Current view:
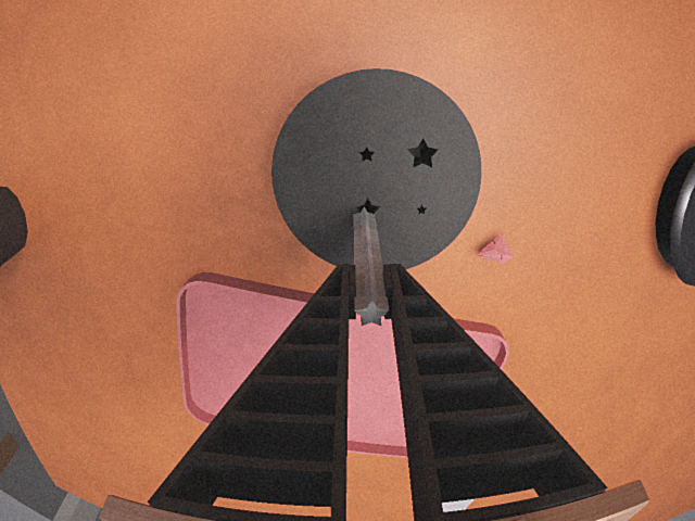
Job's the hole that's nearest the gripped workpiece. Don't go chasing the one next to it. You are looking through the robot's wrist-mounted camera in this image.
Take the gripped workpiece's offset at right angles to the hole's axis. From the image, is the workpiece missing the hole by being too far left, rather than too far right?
Yes
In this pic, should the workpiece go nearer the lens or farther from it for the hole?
Nearer
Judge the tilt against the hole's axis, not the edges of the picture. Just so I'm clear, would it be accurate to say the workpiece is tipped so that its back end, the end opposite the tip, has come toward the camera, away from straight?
No
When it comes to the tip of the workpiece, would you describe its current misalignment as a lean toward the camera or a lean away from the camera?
Toward
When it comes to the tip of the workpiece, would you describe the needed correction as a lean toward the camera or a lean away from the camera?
Away
